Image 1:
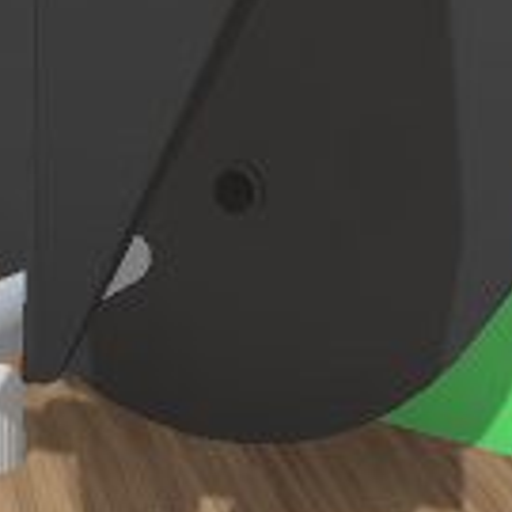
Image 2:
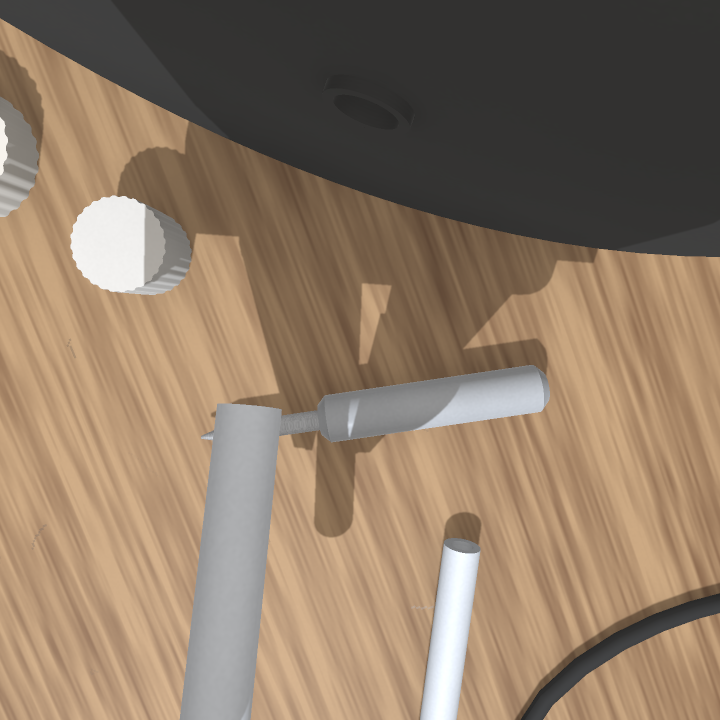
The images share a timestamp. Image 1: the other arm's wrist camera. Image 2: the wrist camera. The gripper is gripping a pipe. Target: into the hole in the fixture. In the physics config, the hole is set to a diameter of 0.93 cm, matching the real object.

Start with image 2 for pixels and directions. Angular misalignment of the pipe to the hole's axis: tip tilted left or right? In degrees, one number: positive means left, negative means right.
13
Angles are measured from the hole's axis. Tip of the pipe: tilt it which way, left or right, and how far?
13° to the right
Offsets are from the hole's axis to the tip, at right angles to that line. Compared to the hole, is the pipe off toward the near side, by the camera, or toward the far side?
Toward the far side, 1.1 mm.
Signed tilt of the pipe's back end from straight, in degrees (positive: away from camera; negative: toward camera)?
-16°
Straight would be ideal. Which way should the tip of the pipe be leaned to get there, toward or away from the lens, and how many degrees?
Toward the lens, 16°
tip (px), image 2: (249, 407)
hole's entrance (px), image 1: (234, 192)
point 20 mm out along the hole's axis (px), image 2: (315, 257)
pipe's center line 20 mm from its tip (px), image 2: (233, 556)
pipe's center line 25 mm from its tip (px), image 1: (92, 273)
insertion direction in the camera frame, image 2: [0.34, -0.94, -0.08]
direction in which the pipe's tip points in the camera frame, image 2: [0.08, -0.98, 0.16]
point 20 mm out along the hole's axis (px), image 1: (190, 219)
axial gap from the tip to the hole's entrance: 42.5 mm
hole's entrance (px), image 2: (366, 112)
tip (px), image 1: (125, 256)
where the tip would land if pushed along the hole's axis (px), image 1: (225, 194)
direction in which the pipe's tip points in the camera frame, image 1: [0.15, -0.30, 0.94]
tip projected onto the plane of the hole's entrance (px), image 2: (352, 110)
